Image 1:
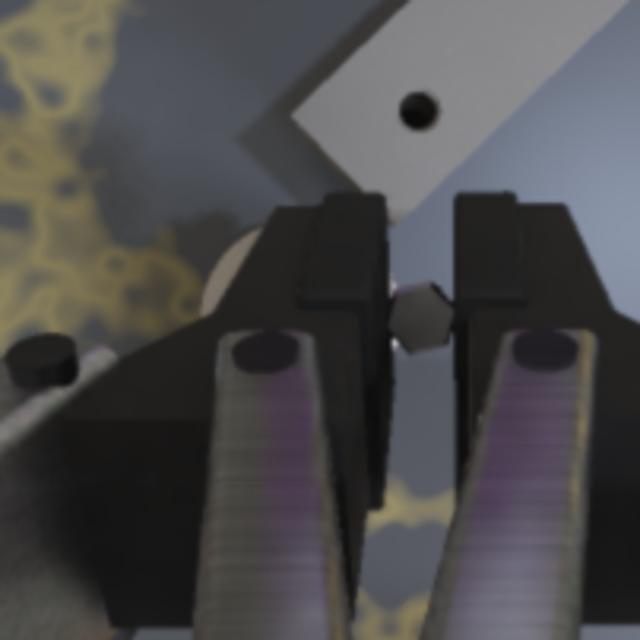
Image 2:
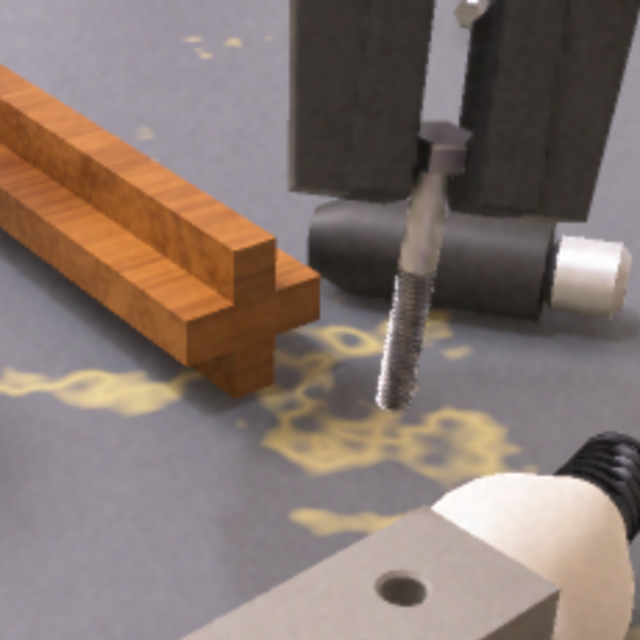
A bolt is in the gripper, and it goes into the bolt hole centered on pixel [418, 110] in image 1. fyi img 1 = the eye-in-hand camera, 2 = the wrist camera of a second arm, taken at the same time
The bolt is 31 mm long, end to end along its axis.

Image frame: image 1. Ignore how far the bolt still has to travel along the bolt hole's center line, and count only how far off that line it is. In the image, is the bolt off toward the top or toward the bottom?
Bottom
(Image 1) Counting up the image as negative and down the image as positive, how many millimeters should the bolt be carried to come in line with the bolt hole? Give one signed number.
-23 mm
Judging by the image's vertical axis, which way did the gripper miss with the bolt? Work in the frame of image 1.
Down
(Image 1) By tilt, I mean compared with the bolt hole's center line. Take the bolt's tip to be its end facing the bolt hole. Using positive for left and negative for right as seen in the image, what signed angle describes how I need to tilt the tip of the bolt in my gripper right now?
5°
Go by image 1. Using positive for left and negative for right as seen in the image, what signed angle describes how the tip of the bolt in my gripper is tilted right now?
-5°
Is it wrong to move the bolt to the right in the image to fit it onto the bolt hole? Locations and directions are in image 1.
Yes
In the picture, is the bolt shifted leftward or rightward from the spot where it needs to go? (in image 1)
It's shifted rightward.
